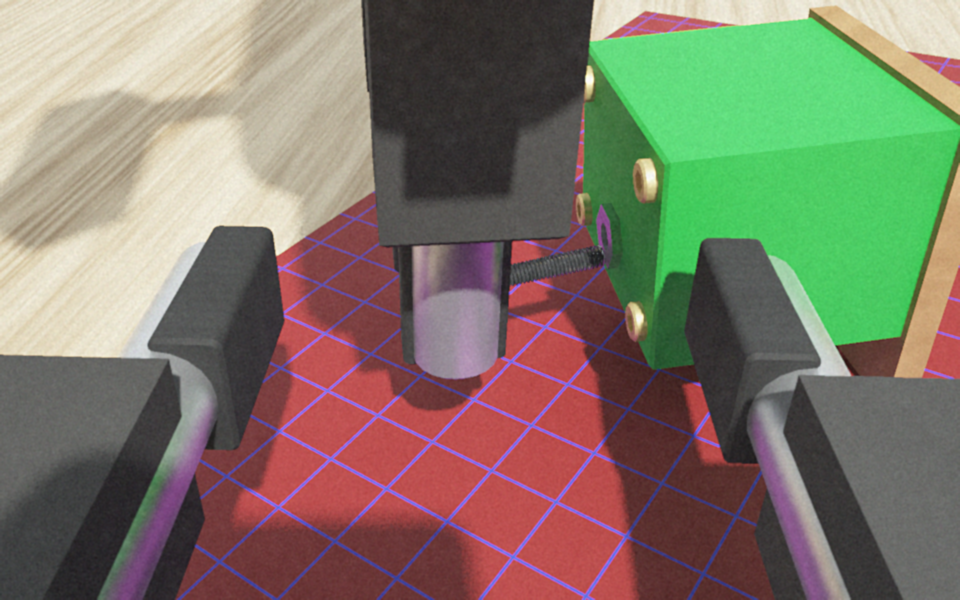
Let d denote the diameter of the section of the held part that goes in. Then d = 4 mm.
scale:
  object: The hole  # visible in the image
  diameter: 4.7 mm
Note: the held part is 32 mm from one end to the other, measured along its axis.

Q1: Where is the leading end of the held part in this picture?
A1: (601, 255)
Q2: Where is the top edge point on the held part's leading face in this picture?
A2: (599, 244)
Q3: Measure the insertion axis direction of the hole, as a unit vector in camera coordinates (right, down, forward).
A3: [0.99, -0.13, 0.08]
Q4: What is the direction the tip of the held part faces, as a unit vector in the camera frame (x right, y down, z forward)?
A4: [0.96, -0.21, 0.18]
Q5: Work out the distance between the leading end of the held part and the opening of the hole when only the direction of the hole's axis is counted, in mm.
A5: 0.4 mm
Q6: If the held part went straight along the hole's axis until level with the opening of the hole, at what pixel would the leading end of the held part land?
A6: (603, 255)
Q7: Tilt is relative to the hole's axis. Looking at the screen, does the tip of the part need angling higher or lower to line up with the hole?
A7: Lower
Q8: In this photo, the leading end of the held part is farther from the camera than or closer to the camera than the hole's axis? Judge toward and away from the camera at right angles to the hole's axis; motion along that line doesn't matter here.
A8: Farther
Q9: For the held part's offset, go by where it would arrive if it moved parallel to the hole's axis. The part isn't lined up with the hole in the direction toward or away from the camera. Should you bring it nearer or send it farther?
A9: Nearer
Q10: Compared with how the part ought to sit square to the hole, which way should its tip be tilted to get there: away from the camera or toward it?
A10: Toward it
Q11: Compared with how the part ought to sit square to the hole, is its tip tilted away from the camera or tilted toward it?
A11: Away from the camera
